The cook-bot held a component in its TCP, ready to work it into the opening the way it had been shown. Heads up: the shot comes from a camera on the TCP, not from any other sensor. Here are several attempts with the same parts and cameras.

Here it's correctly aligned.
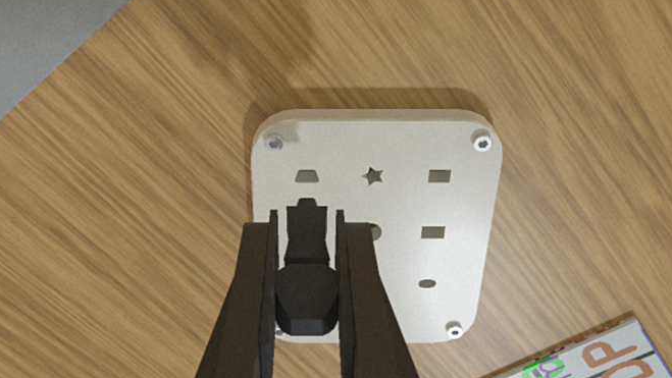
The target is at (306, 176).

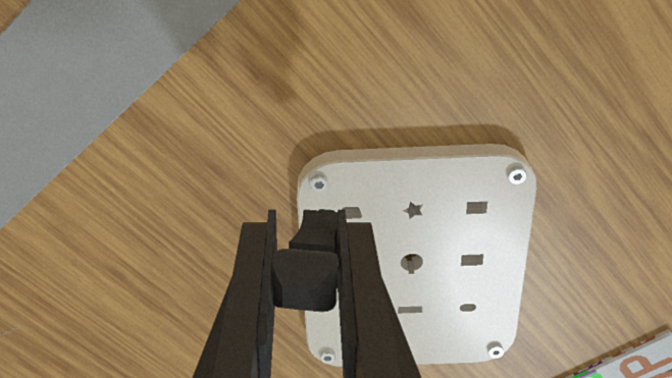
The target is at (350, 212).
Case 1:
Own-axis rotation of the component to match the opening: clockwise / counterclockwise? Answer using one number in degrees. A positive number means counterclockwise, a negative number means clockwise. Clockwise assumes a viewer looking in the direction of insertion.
2.2
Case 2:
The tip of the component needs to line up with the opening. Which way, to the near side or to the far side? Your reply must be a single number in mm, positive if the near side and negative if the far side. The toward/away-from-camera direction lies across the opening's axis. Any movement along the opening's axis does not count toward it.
-10.2
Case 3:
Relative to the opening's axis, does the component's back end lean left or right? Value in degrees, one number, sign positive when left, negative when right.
8.6

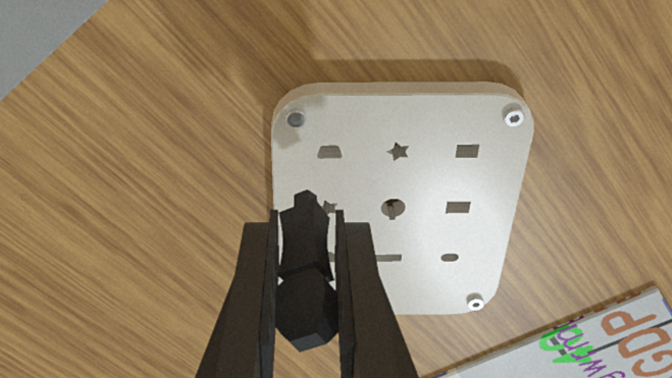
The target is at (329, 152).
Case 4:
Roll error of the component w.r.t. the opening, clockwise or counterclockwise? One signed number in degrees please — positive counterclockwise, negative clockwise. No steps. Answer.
28.1
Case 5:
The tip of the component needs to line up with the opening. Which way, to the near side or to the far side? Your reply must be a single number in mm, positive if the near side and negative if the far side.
5.0
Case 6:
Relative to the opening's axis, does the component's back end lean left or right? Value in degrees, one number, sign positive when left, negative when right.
-0.6

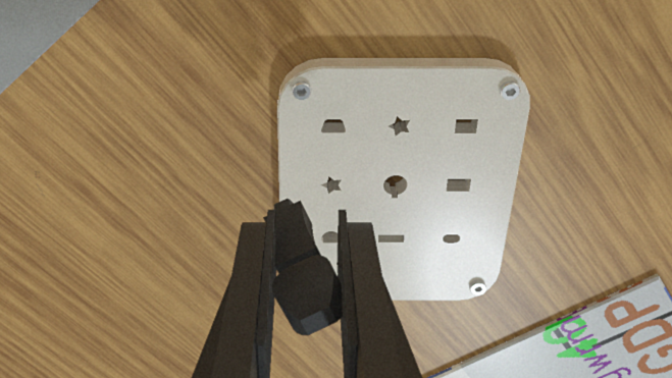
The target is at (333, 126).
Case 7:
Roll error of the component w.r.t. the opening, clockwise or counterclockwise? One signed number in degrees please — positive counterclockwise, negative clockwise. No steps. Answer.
21.3
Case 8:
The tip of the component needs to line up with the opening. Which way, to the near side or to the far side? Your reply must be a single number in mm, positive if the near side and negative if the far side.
10.8
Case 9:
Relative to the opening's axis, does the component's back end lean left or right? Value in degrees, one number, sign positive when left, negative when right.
-12.1

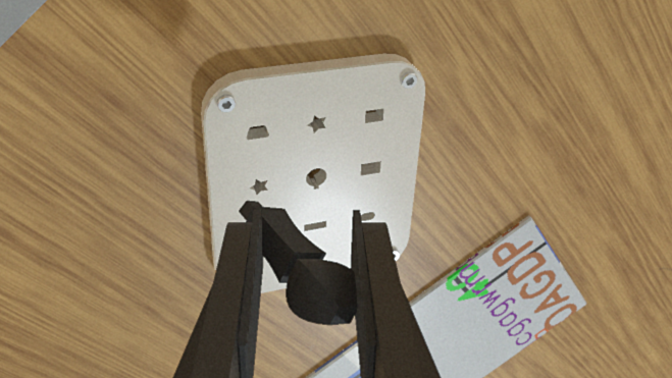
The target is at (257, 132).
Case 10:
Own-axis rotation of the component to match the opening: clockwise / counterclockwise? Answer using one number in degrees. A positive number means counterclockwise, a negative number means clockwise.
28.6
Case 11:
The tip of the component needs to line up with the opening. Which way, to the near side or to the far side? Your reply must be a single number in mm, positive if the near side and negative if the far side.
1.7
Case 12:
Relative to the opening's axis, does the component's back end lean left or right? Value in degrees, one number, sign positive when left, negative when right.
-16.7

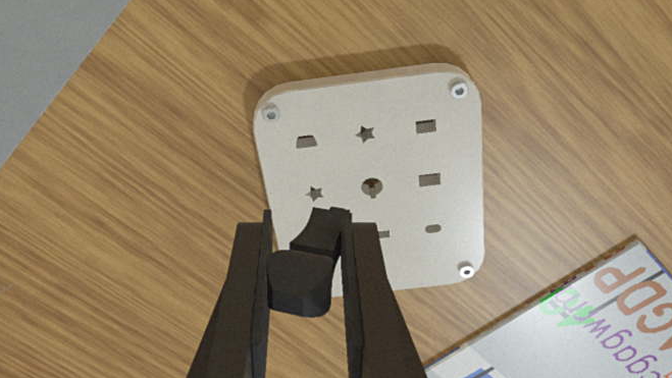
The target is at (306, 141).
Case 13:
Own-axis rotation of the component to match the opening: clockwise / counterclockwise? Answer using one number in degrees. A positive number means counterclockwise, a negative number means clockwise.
8.3
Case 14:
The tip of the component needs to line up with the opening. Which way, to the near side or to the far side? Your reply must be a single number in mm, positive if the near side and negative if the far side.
1.5
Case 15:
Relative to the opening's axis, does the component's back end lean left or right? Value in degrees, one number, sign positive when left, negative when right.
16.6

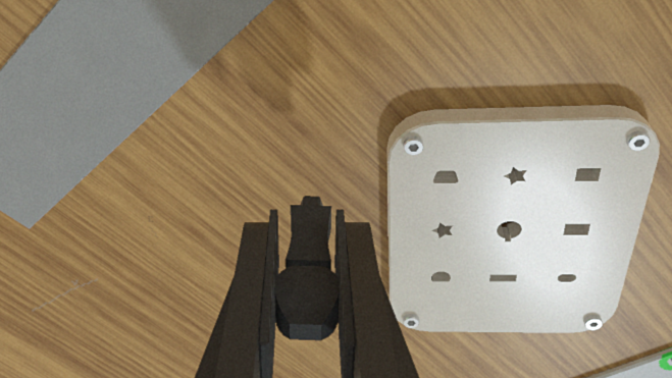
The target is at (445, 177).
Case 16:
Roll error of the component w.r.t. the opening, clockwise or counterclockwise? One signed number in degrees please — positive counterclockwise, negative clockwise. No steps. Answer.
-4.4
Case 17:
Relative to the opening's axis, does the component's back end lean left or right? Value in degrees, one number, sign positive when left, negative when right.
-2.2
